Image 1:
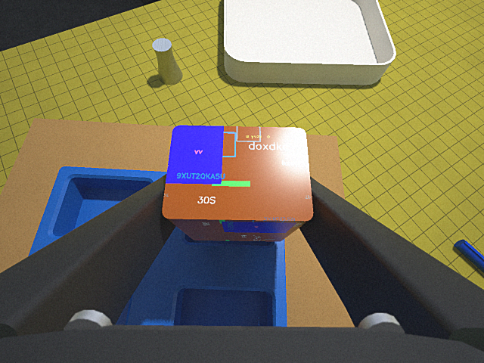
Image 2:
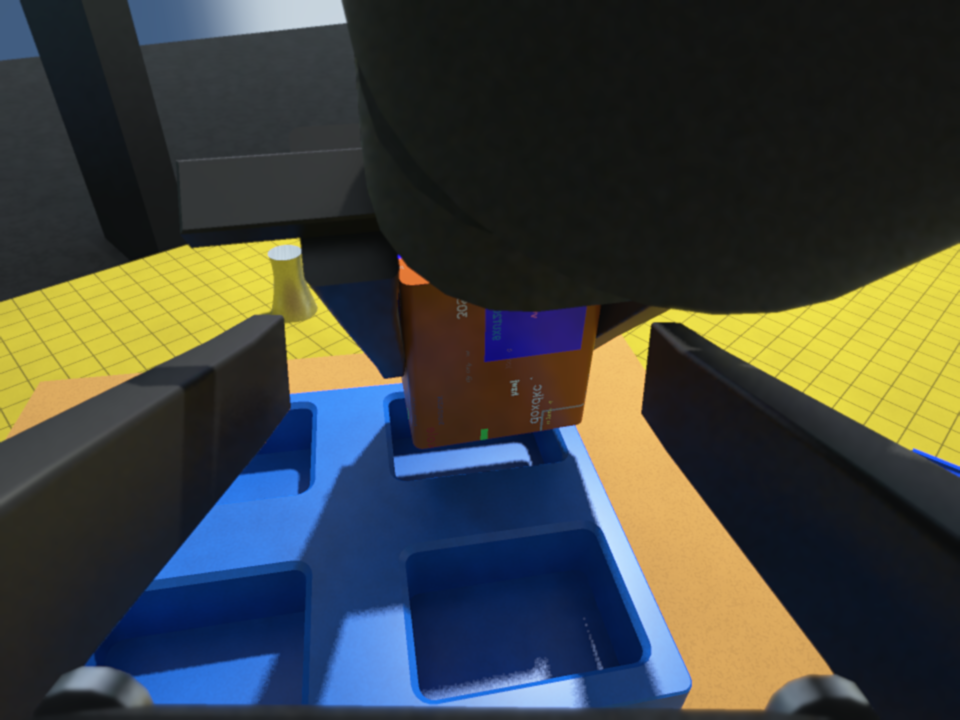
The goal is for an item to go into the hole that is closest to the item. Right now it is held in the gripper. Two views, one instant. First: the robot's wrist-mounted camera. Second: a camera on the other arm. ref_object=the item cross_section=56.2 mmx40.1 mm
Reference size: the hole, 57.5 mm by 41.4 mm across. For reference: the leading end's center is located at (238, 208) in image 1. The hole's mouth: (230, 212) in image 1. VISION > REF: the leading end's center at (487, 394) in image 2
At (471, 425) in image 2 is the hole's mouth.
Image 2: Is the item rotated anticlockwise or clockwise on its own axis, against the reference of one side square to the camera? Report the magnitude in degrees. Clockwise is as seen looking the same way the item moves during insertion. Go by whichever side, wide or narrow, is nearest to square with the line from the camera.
Anticlockwise, 14 degrees
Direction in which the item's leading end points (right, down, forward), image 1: [-0.02, 0.35, 0.93]

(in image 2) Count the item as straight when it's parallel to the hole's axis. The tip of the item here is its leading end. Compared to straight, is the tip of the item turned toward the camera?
No

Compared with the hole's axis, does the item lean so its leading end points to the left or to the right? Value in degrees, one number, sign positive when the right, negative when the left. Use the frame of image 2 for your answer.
1
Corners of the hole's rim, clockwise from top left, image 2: (387, 396), (534, 381), (566, 457), (396, 478)
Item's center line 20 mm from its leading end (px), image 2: (488, 349)
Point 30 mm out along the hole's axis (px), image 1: (230, 198)

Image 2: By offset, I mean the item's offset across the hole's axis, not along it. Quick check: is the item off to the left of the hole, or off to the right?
It's off to the right.

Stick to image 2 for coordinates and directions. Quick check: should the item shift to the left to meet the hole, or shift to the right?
It should shift to the left.
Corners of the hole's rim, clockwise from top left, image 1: (191, 182), (271, 186), (272, 245), (183, 241)

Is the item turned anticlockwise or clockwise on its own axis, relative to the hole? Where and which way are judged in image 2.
Anticlockwise

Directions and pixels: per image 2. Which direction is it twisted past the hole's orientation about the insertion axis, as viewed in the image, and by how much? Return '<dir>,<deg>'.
counterclockwise,2
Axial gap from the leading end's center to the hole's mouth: 14 mm

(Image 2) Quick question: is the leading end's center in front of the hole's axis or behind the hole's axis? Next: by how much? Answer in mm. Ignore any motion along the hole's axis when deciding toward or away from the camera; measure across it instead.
0 mm
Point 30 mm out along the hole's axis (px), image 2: (474, 358)
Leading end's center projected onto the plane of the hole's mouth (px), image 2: (486, 425)
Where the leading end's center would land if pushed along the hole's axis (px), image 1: (237, 214)

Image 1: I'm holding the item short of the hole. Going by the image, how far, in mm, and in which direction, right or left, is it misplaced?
5 mm, right

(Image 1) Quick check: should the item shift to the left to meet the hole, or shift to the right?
It should shift to the left.

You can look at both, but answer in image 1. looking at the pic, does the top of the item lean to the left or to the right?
left

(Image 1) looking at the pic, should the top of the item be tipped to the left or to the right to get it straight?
right
